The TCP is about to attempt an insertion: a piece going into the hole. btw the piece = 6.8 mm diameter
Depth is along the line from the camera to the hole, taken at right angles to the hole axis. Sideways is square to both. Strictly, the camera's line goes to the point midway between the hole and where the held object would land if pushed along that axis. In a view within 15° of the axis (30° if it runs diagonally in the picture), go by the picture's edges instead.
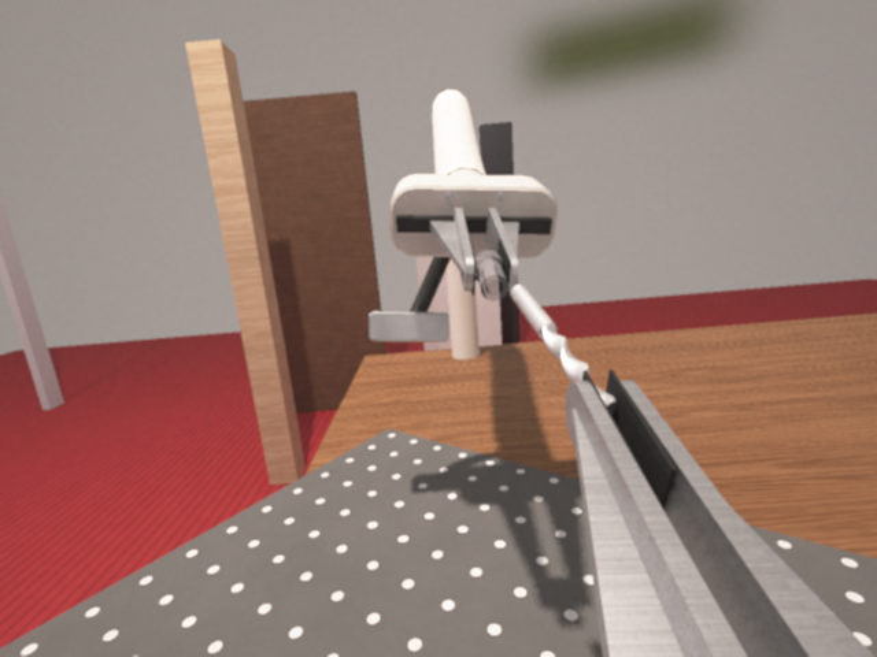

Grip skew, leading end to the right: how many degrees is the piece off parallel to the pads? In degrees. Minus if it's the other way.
-7
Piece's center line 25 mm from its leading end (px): (536, 317)
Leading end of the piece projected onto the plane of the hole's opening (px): (513, 282)
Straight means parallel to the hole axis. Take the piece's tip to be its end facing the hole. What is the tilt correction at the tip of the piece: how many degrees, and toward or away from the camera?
3° away from the camera
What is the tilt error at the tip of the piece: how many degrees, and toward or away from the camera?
3° toward the camera
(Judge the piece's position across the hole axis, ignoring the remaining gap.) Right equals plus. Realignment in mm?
-8.7 mm
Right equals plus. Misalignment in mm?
8.7 mm
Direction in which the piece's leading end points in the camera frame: [-0.13, -0.48, 0.87]
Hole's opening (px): (494, 288)
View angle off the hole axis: 23 deg
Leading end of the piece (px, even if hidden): (517, 291)
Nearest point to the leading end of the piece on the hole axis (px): (497, 297)
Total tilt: 7 deg
